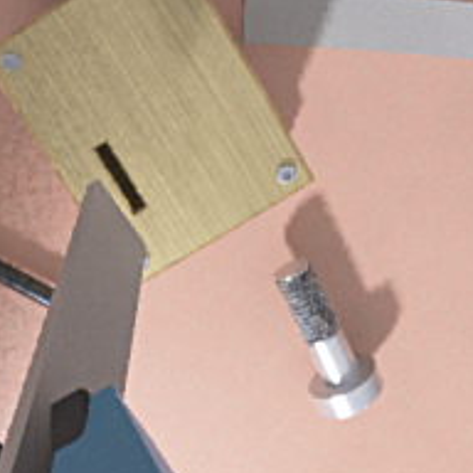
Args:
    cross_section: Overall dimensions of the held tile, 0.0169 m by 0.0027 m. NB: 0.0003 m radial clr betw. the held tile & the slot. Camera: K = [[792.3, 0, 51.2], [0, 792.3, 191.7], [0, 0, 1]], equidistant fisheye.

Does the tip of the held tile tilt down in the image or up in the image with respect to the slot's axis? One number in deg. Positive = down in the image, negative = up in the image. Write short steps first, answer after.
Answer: Tip at [117, 215]
50 mm back along its center line: [80, 377]
If it were straight, that would be at [114, 304]
The difference has a component of 77.9 px down in the image
At about 6.68 px/mm, that's 77.9 / 6.68 = 11.7 mm
Its rear end leans asin(11.7 / 50) = 14° that way, so its tip points up in the image
So: -14
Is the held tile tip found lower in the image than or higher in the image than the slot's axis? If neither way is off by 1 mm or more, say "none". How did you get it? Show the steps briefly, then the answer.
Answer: Tip at [117, 215], slot at [120, 177]
Gap along the axis ≈ 26.3 mm
Pushed straight in, it lands at [118, 187]
Its miss has a component of 9.6 px down in the image
Scale that way ≈ 4.33 px/mm
Offset = 9.6 / 4.33 = 2.2 mm
So: lower
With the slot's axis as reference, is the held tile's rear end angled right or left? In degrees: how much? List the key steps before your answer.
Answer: Tip at [117, 215]
50 mm back along its center line: [80, 377]
If it were straight, that would be at [114, 304]
The difference has a component of 32.6 px left
At about 7.3 px/mm, that's 32.6 / 7.3 = 4.5 mm
Its rear end leans asin(4.5 / 50) = 5° that way, so its tip points right
So: 5° left
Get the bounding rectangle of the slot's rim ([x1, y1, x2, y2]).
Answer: [93, 141, 146, 213]
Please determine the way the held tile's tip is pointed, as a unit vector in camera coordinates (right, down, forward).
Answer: [0.17, -0.43, 0.89]
